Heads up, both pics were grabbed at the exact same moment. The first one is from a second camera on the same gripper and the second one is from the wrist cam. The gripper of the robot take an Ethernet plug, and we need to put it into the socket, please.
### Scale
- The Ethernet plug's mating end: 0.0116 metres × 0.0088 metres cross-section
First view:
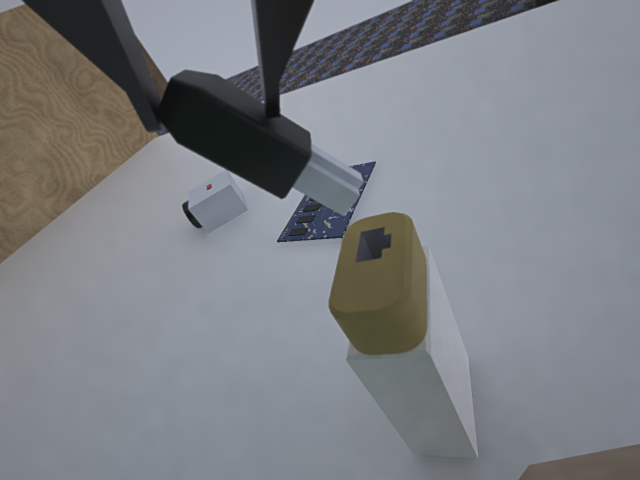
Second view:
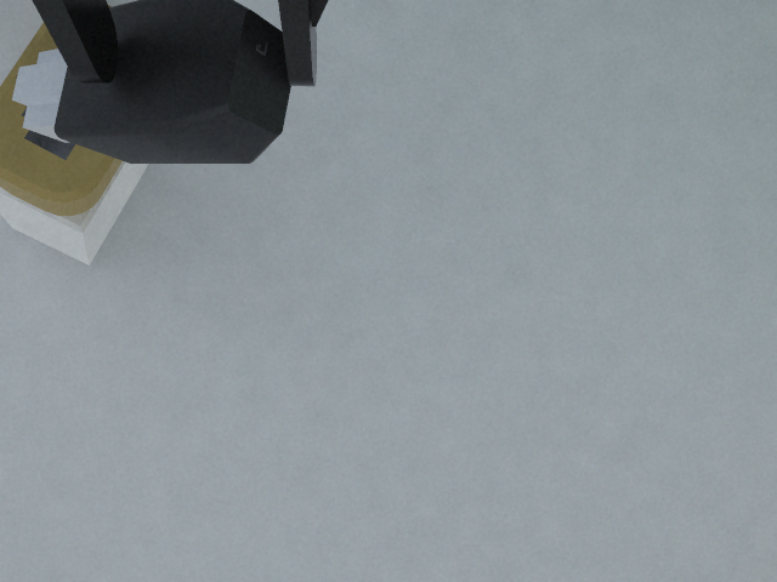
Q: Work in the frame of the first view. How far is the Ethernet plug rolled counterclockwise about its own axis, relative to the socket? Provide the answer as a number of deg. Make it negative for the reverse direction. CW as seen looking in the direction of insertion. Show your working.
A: Across its leading end, its midline runs from (340,208) to (360,181)
Matched to the socket, that would run from (340,205) to (360,184)
So it's rolled about 18° counterclockwise
Final answer: 18

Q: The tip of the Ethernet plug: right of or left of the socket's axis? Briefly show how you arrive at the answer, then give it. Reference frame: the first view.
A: Leading end at (349,195), socket at (370,244)
Gap along the axis ≈ 15.7 mm
Pushed straight in, it lands at (371,239)
Its miss has a component of 2.4 px right
Scale that way ≈ 3.69 px/mm
Offset = 2.4 / 3.69 = 0.7 mm
Final answer: right

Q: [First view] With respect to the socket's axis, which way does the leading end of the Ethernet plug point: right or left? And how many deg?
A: right, 32 degrees

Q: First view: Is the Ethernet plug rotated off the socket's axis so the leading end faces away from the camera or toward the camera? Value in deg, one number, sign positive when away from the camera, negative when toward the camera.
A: -8

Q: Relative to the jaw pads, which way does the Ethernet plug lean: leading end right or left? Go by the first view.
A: right

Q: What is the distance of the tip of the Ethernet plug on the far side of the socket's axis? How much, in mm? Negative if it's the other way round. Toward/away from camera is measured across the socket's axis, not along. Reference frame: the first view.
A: 1.6

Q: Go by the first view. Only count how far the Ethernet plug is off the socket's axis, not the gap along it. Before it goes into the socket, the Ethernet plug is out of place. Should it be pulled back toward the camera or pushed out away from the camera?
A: Pulled back
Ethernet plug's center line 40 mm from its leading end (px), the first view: (198,107)
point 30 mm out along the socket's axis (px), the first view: (325,150)
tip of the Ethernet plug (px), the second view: (51,98)
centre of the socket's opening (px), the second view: (63,120)
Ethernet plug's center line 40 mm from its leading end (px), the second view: (228,78)
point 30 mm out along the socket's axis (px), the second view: (50,52)
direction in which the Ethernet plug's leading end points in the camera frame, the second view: [-0.82, -0.11, 0.57]
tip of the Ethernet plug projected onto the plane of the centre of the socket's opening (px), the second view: (58,128)

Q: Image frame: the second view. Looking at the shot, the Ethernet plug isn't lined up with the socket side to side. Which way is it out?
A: Left

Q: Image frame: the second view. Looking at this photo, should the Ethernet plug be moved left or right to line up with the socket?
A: It should be moved right.

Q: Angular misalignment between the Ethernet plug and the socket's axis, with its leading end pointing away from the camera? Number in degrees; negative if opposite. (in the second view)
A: 17

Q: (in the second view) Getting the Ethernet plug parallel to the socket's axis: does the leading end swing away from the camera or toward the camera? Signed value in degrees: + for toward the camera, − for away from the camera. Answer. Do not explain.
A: 17
